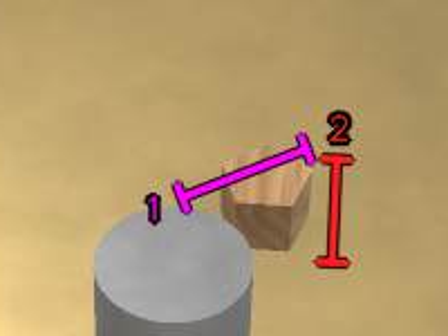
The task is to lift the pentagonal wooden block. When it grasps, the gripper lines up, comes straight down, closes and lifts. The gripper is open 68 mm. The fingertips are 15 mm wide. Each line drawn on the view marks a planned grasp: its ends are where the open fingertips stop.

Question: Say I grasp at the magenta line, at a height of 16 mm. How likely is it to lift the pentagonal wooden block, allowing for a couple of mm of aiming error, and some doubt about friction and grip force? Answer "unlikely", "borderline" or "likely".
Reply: likely
